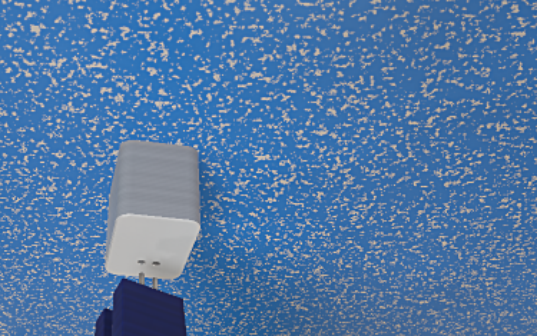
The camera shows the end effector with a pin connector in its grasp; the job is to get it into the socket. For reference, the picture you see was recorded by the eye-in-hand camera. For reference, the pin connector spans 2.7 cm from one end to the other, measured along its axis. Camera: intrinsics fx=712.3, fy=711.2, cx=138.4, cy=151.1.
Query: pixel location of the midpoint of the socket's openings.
(148, 263)
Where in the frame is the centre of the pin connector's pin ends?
(148, 276)
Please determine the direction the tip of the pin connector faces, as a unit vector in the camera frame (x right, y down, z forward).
[0.00, -0.53, 0.85]
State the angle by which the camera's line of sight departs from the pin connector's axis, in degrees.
42°
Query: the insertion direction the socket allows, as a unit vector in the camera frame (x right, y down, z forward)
[0.03, -0.79, 0.61]
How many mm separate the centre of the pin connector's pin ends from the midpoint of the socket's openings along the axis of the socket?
3.7 mm
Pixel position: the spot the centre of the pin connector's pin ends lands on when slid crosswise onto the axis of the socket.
(148, 277)
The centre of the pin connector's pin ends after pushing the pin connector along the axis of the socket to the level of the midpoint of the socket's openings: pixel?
(148, 263)
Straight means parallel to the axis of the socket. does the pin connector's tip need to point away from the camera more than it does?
no
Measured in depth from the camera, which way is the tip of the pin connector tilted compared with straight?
Away from the camera
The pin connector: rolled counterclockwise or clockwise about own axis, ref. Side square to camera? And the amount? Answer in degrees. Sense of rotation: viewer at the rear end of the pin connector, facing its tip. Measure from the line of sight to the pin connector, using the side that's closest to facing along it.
Unclear from this view: somewhere between 46° clockwise and 13° clockwise. A closer look or another angle would help.
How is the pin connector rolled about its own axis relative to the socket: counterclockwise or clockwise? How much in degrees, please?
Can't tell exactly from this view: somewhere between 41° clockwise and 8° clockwise. I'd look again from closer, or from another side.
